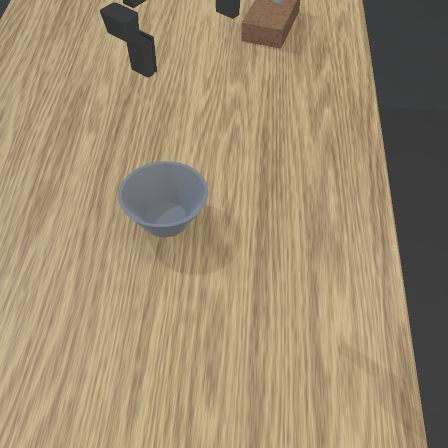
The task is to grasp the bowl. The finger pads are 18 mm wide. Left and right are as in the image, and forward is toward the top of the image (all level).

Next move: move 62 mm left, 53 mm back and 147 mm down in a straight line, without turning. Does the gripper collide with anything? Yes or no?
No
